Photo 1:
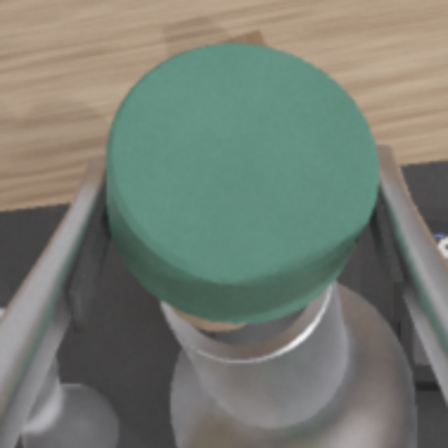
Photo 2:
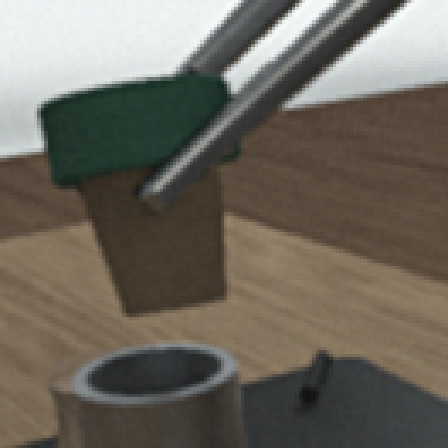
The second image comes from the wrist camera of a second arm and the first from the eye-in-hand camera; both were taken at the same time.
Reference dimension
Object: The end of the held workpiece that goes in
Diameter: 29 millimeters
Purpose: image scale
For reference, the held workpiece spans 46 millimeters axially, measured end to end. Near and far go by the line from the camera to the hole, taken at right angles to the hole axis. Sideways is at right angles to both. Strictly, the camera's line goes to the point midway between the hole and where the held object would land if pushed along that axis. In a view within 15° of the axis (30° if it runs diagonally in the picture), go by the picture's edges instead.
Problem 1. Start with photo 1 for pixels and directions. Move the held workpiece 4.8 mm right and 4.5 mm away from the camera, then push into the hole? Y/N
No. Swing the held workpiece's upper end 14 deg left and 7 deg away from the camera, pivoting on its bottom. Then make that move, and slide it straight in.
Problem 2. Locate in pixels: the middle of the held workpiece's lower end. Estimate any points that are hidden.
(217, 271)
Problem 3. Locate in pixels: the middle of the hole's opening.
(244, 271)
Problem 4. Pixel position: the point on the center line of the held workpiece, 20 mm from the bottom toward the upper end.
(227, 226)
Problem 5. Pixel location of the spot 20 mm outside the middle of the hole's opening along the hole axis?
(227, 228)
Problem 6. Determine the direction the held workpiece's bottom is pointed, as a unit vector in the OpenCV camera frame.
[-0.11, 0.61, 0.78]
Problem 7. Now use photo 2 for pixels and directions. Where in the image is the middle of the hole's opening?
(154, 370)
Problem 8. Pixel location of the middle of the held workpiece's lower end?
(176, 307)
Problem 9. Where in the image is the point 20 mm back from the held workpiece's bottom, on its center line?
(158, 216)
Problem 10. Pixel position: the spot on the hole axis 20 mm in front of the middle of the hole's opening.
(142, 285)
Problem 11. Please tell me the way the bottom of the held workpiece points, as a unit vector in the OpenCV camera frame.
[0.17, 0.97, 0.16]
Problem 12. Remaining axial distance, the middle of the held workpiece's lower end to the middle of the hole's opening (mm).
14.3 mm
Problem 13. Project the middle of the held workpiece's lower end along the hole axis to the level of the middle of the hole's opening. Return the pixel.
(184, 368)
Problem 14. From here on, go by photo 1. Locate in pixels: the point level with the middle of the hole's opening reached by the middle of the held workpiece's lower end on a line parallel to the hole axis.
(230, 300)
